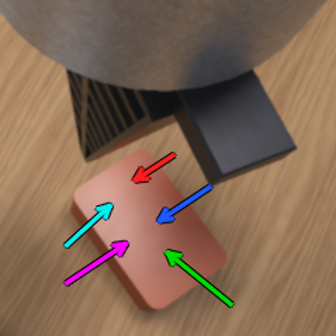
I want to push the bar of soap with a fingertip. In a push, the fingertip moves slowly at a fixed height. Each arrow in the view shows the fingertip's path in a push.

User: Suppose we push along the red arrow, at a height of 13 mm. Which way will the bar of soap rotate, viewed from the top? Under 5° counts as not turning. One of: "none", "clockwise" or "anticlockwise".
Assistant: anticlockwise

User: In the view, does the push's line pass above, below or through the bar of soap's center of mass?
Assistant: Above it

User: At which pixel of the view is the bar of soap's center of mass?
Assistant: [143, 231]

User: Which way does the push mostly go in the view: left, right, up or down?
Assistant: left

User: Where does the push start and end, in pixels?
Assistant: From [173, 155] to [135, 179]
